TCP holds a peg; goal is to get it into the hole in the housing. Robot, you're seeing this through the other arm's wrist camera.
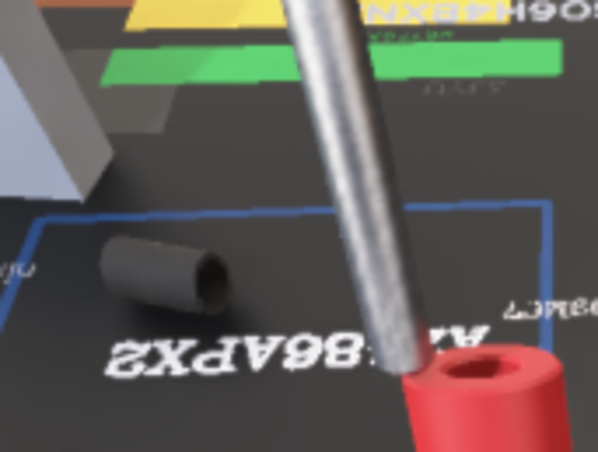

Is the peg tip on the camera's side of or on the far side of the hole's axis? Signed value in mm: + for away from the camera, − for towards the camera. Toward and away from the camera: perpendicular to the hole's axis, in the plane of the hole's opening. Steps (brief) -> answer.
Leading end at (407, 368), hole at (482, 366)
Gap along the axis ≈ 0.8 mm
Pushed straight in, it lands at (408, 377)
Its miss has a component of 4.5 px towards the camera
Scale that way ≈ 3.44 px/mm
Offset = 4.5 / 3.44 = 1.3 mm
So: -1.3

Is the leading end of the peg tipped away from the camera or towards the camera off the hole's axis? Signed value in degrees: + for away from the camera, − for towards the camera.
11

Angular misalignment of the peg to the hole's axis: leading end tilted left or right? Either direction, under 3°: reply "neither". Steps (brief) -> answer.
Leading end at (407, 368)
20 mm back along its center line: (346, 113)
If it were straight, that would be at (353, 102)
The difference has a component of 7.2 px left
At about 14.3 px/mm, that's 7.2 / 14.3 = 0.5 mm
Its tail end leans asin(0.5 / 20) = 1° that way, so its leading end points right
So: neither

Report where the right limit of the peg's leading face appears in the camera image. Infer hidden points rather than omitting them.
(426, 365)

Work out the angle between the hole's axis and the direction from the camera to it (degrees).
74°
